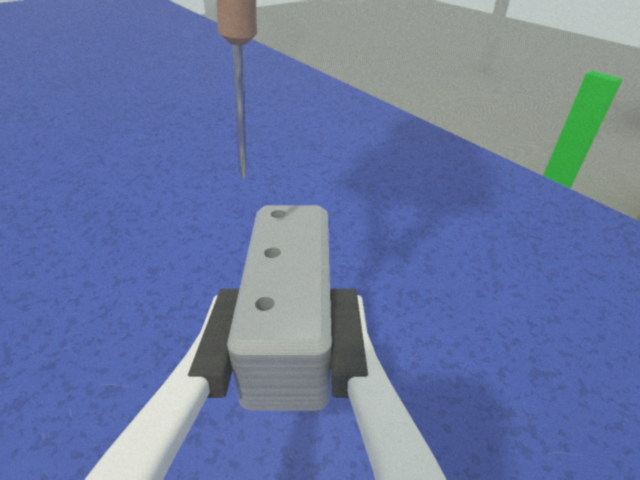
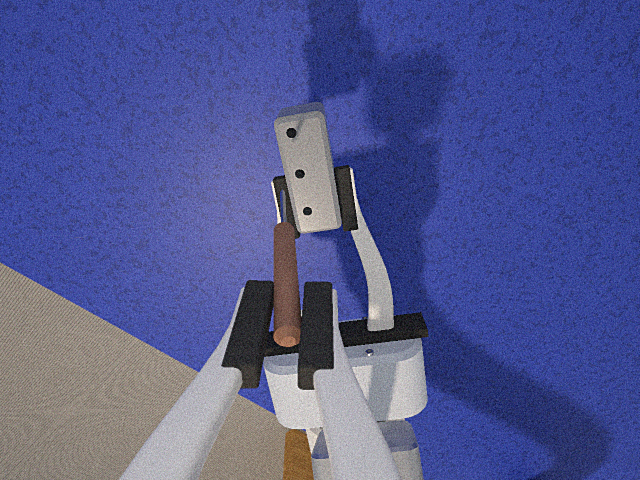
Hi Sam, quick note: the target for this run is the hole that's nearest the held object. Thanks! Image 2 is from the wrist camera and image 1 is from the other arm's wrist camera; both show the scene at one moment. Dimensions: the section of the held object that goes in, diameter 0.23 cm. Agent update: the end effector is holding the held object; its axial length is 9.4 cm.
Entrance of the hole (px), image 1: (272, 252)
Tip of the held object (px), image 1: (242, 179)
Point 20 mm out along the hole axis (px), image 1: (267, 194)
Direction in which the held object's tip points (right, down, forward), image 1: [-0.09, 0.75, 0.66]
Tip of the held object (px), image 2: (282, 189)
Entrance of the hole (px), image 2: (299, 174)
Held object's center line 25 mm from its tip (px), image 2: (283, 216)
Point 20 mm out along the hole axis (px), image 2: (297, 188)
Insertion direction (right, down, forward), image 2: [0.01, -0.48, 0.88]
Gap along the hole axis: 23.5 mm
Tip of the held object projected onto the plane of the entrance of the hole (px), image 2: (286, 172)
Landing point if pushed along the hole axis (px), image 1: (251, 248)
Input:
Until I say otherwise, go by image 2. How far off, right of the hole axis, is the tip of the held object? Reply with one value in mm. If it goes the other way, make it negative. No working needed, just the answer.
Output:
-6.7
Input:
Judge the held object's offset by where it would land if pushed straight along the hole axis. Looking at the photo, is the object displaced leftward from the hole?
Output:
Yes
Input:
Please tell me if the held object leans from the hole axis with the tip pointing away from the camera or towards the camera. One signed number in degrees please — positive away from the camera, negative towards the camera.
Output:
-2.3
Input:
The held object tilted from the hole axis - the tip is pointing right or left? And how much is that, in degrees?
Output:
6.6° left
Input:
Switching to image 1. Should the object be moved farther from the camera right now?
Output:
No
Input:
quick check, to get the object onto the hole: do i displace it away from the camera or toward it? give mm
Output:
toward the camera, 3.0 mm
